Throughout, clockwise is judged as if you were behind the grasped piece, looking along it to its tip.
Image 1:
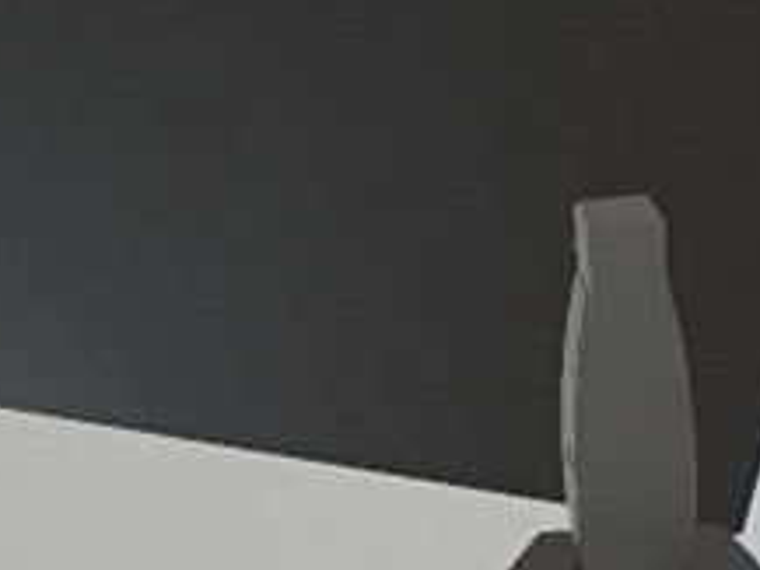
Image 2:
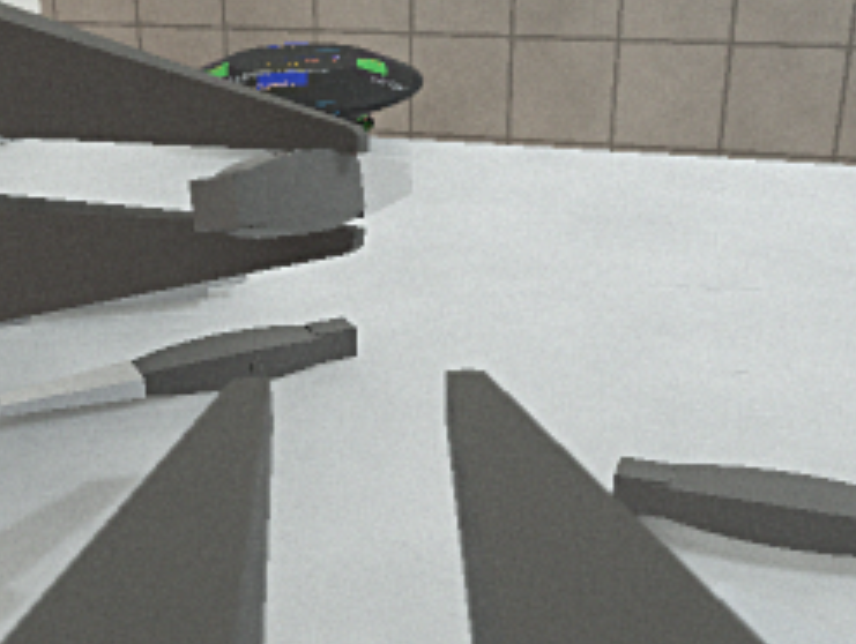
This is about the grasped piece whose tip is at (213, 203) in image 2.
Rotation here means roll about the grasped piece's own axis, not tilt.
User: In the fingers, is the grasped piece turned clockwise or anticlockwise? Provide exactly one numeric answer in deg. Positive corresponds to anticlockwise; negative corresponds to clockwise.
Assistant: -10
